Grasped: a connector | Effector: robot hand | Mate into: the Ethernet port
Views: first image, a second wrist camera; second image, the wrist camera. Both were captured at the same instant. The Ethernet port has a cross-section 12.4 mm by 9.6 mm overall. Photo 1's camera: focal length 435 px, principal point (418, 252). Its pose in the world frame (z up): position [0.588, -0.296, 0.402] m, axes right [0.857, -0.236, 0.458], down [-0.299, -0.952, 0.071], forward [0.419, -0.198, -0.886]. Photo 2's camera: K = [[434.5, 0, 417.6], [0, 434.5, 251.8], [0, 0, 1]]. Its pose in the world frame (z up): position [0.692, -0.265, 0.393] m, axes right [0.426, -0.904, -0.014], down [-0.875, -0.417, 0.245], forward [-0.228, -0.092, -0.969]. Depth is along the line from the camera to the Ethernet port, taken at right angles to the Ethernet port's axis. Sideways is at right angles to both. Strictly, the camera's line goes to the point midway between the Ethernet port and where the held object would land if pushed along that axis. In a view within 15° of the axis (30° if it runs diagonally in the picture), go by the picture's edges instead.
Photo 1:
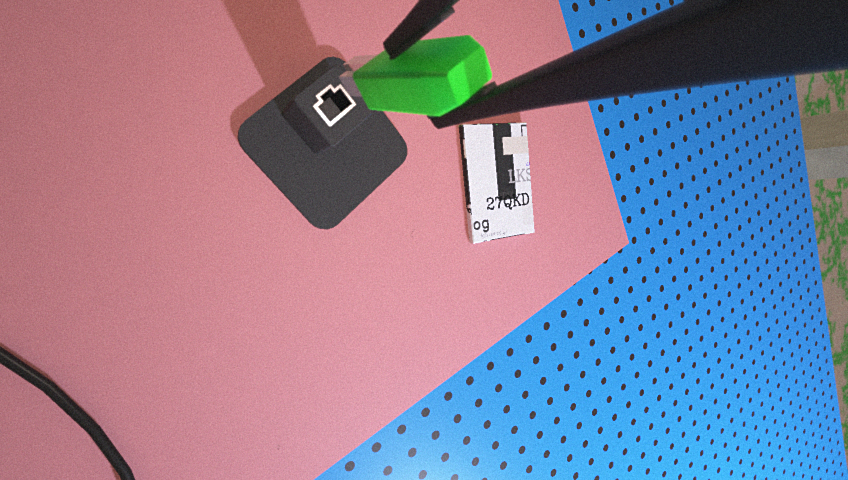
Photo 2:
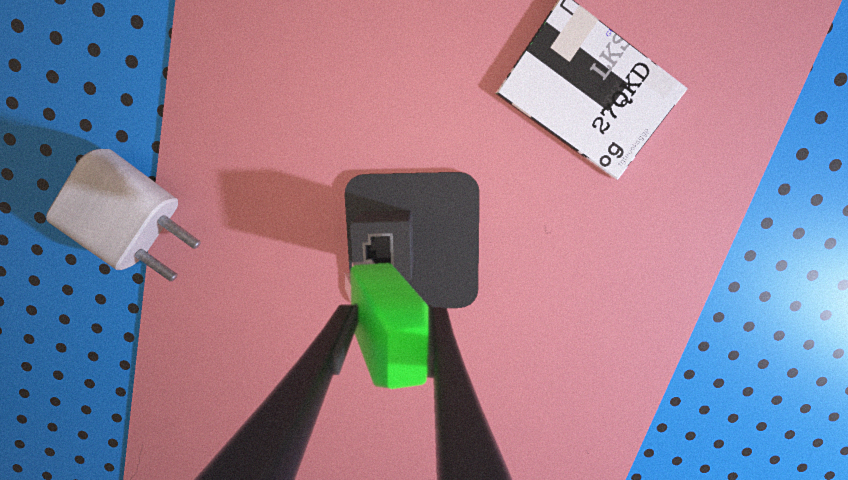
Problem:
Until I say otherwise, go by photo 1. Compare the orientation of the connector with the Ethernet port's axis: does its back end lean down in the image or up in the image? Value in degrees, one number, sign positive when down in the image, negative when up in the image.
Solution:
14
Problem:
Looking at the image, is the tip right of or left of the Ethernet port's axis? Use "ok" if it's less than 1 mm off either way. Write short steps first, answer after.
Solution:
Tip at (356, 76), Ethernet port at (335, 105)
Gap along the axis ≈ 31.9 mm
Pushed straight in, it lands at (329, 100)
Its miss has a component of 5.8 px left
Scale that way ≈ 2.55 px/mm
Offset = 5.8 / 2.55 = 2.3 mm
Answer: Left
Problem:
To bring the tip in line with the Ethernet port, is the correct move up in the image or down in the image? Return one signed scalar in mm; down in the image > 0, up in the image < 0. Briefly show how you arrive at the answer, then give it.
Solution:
Tip at (356, 76), Ethernet port at (335, 105)
Gap along the axis ≈ 31.9 mm
Pushed straight in, it lands at (329, 100)
Its miss has a component of 4.1 px up in the image
Scale that way ≈ 2.64 px/mm
Offset = 4.1 / 2.64 = 1.6 mm
Answer: 1.6
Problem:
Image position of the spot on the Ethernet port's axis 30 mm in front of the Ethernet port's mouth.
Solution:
(361, 84)
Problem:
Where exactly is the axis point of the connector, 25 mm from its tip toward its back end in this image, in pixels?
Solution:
(402, 76)
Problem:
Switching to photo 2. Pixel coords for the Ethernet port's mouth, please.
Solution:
(381, 252)
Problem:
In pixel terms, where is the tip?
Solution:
(362, 279)
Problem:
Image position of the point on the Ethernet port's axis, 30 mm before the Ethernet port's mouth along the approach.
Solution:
(371, 275)
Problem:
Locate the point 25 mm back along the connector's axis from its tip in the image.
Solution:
(379, 308)
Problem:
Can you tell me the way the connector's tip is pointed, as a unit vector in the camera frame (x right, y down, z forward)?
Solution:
[-0.29, -0.24, 0.93]
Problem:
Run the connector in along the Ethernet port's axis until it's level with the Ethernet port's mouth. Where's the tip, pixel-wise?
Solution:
(374, 253)
